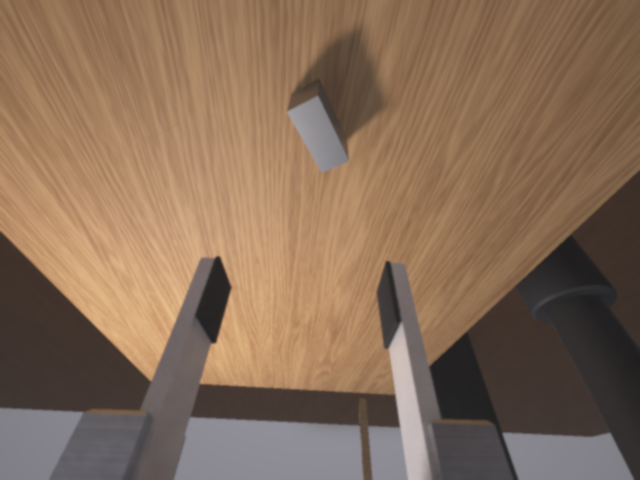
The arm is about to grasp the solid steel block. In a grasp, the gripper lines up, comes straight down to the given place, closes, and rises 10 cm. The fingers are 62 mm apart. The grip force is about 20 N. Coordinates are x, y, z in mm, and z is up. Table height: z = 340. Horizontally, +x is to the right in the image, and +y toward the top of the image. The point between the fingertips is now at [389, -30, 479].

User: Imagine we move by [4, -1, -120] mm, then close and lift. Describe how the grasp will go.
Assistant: It's held firmly, and lifts cleanly.

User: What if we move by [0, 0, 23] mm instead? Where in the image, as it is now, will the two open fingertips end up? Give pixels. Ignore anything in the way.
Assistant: [210, 325] and [388, 330]

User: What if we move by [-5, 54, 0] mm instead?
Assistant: [159, 148] and [392, 155]

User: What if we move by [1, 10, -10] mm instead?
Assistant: [229, 238] and [384, 242]

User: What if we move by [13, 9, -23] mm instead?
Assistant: [265, 216] and [407, 220]

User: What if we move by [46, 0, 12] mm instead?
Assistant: [341, 300] and [508, 304]

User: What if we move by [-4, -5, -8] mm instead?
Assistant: [225, 262] and [367, 266]

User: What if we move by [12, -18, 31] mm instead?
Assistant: [250, 367] and [414, 372]
